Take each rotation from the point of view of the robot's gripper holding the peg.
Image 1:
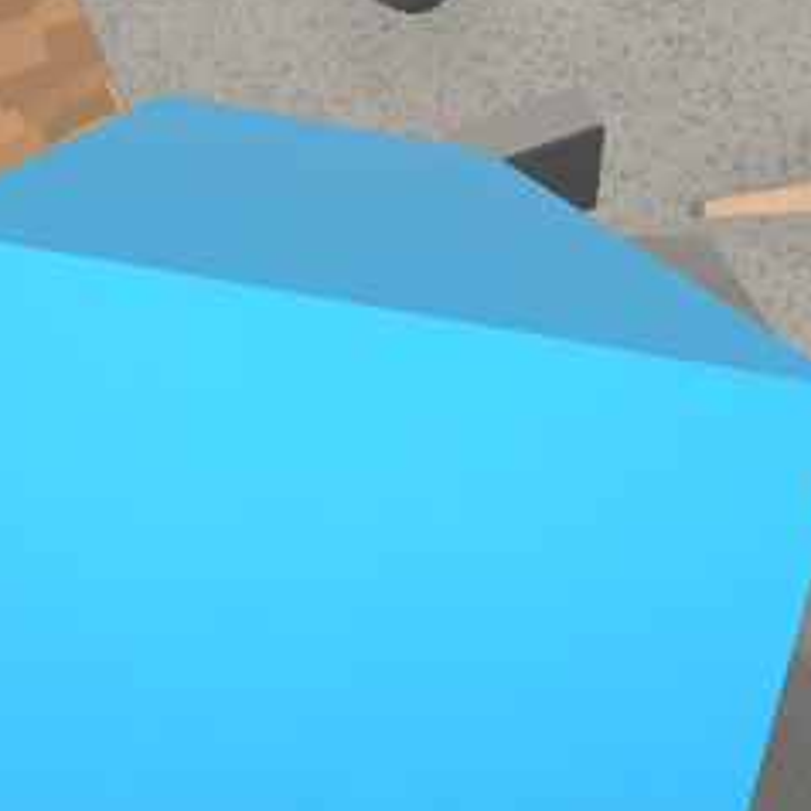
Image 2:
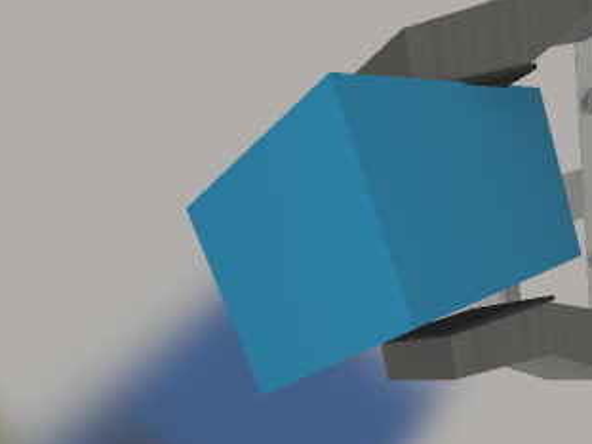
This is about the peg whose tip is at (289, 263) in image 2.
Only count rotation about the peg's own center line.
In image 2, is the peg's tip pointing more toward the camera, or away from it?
toward
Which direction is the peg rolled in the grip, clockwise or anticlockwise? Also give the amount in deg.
10° clockwise
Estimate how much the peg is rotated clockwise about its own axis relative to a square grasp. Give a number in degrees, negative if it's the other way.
10
